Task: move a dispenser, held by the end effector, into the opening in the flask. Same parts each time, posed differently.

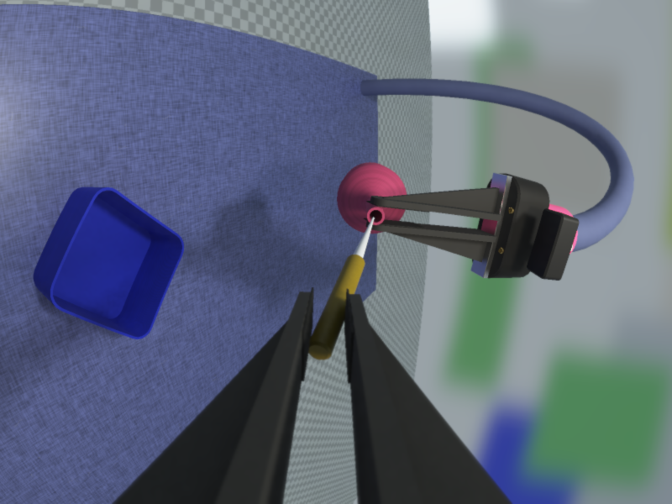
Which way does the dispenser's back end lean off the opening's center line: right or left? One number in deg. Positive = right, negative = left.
-11
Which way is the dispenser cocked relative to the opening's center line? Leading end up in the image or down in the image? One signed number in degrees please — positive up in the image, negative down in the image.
14
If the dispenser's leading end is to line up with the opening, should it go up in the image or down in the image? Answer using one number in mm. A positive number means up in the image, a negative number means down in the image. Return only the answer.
-0.3
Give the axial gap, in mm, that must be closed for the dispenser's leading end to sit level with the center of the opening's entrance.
Unclear when looking along the axis: probably 3 to 26 mm. A look from the side would help.

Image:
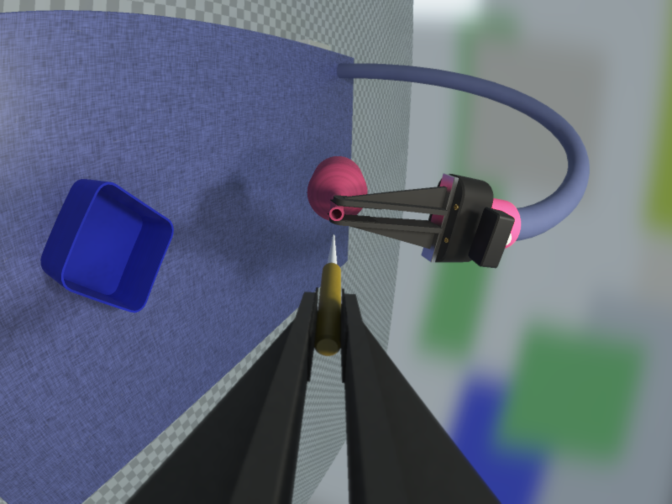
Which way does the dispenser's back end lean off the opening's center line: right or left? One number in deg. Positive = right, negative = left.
0
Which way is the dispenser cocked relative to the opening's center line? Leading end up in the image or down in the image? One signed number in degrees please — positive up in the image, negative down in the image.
1
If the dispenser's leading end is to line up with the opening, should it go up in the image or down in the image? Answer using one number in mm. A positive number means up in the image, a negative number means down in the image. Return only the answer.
-1.2
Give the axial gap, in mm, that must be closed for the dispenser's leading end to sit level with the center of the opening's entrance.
Unclear from this far: probably 49 to 78 mm. A closer look would settle it.

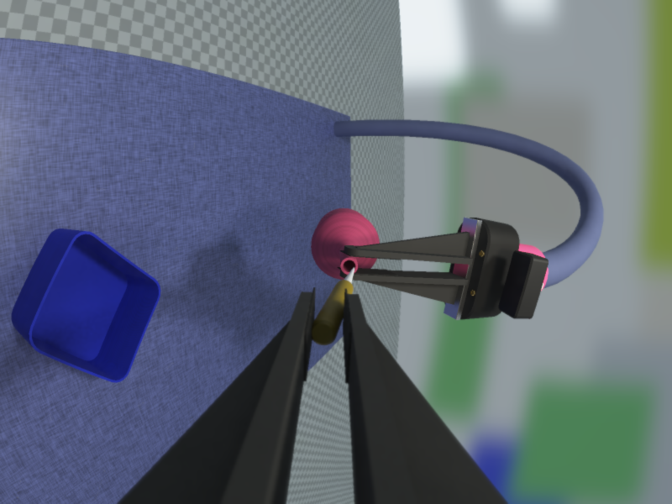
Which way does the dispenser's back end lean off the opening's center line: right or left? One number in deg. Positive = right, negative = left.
-8
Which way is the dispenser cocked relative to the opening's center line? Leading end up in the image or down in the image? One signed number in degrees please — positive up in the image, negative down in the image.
-2
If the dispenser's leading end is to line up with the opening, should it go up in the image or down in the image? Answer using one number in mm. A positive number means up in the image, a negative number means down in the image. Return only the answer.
0.6
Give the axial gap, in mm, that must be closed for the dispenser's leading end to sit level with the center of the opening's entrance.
Unclear when looking along the axis: probably 0 to 22 mm. A look from the side would help.

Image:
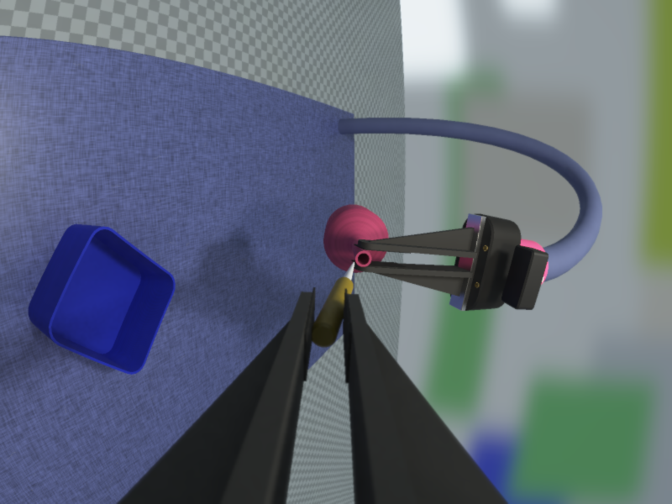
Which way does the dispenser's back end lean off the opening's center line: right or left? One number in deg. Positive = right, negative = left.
-8
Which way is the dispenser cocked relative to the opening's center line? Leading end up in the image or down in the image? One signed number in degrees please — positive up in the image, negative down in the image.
0
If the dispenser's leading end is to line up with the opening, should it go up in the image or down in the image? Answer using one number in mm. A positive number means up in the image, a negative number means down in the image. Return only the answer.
-1.4
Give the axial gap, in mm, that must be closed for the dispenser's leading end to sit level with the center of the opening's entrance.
Unclear when looking along the axis: probably 13 to 39 mm. A look from the side would help.

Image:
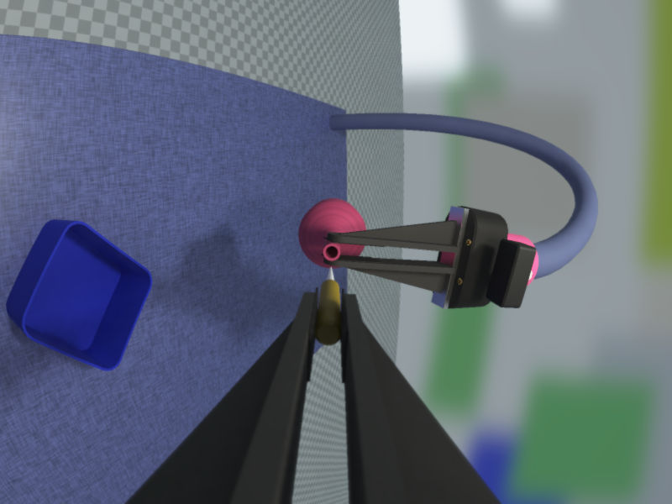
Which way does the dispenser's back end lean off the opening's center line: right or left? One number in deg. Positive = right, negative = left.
0
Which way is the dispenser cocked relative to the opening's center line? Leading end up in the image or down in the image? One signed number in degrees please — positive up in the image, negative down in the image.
-2
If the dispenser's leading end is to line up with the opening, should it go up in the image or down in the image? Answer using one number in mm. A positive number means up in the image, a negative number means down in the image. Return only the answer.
8.9
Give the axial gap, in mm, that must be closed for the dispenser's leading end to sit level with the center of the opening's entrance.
Unclear when looking along the axis: probably 0 to 25 mm. A look from the side would help.

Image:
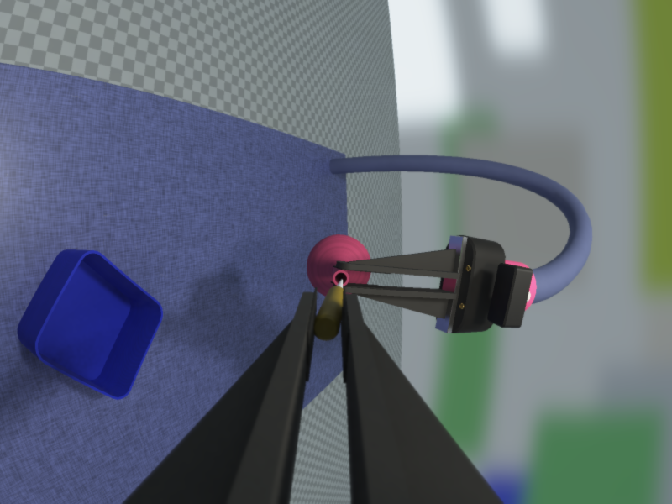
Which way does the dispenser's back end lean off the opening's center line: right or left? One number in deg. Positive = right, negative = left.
-4
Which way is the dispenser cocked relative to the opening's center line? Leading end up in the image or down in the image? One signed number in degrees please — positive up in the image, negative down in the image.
0
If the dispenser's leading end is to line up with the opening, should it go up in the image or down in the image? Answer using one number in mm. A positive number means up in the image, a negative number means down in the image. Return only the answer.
-1.4
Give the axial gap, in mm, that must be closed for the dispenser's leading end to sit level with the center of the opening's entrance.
Unclear when looking along the axis: probably 13 to 38 mm. A look from the side would help.

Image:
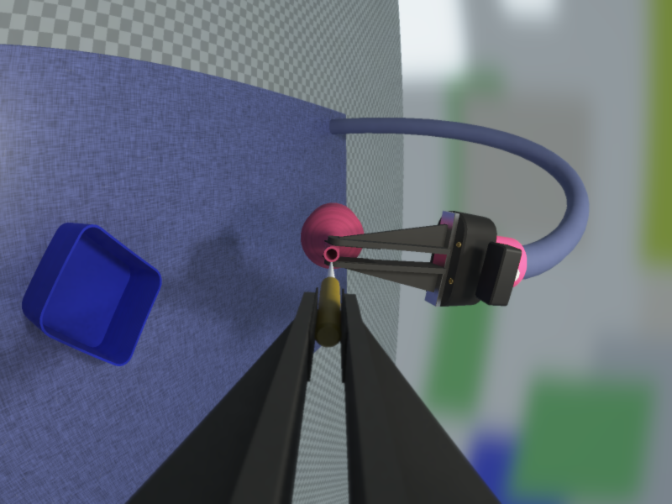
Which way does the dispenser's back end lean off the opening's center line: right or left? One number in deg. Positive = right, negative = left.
0
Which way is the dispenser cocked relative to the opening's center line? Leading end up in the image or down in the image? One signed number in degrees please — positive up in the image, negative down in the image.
0
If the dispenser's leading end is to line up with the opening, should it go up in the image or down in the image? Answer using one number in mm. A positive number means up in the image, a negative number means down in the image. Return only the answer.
0.0
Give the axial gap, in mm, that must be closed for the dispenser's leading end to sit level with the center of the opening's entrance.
Unclear when looking along the axis: probably 22 to 49 mm. A look from the side would help.

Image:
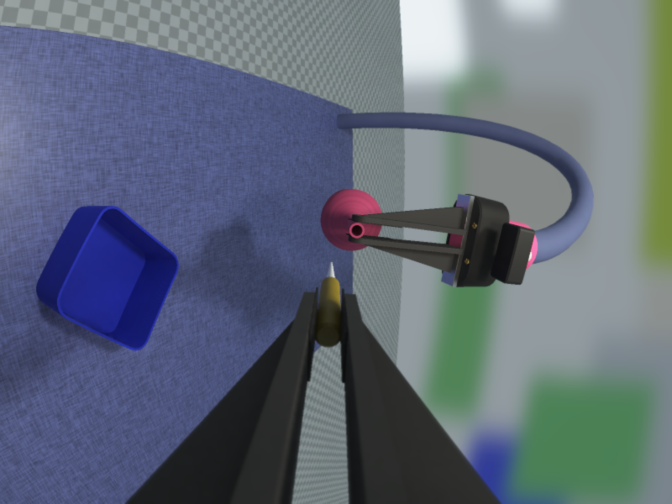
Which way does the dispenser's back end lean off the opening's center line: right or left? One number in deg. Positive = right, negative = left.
0
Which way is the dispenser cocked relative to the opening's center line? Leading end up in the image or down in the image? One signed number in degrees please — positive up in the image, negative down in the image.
0
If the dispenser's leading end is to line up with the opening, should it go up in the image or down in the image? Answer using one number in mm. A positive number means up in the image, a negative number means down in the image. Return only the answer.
16.0
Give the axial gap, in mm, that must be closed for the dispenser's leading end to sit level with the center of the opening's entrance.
Unclear when looking along the axis: probably 33 to 60 mm. A look from the side would help.
